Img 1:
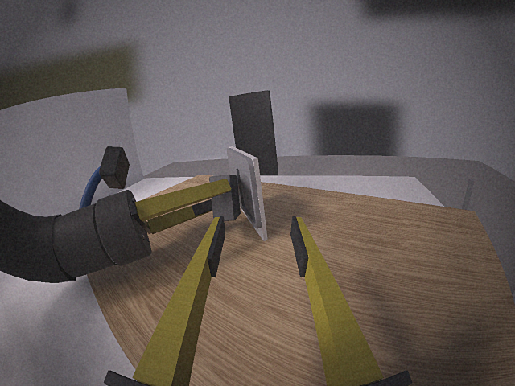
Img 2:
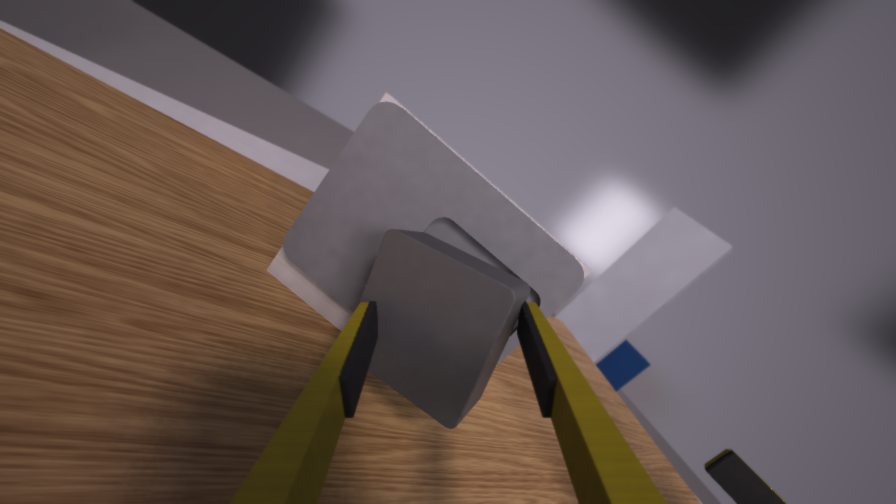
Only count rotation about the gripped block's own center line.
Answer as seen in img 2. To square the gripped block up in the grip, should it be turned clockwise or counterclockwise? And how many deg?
Counterclockwise, 25 degrees
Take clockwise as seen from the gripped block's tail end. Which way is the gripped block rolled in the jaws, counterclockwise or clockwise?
Clockwise
